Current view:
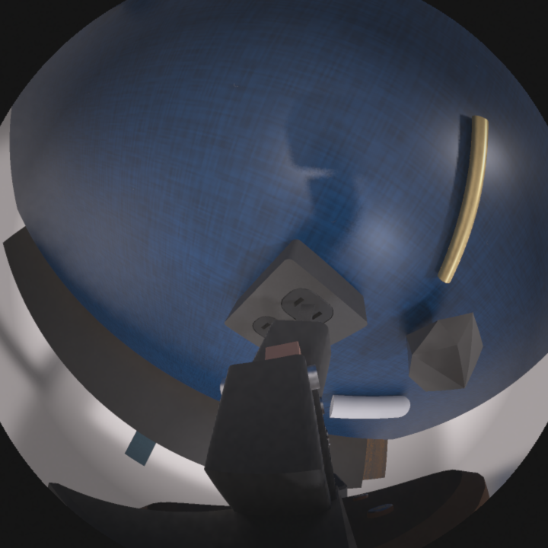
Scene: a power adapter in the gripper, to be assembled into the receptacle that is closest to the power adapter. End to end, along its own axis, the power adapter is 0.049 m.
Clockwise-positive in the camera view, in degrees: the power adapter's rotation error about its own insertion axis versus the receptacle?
38°

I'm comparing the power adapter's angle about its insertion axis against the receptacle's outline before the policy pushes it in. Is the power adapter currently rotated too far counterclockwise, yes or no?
No.

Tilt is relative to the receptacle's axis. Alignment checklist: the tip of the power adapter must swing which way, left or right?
left

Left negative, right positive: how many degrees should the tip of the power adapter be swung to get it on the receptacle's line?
-6°

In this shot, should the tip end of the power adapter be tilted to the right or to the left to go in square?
It should be tilted to the left.

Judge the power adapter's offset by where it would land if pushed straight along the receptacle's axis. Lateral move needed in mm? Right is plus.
-2.1 mm

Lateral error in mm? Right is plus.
2.1 mm

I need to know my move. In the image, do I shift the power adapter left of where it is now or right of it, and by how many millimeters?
Left of it, 2.1 mm
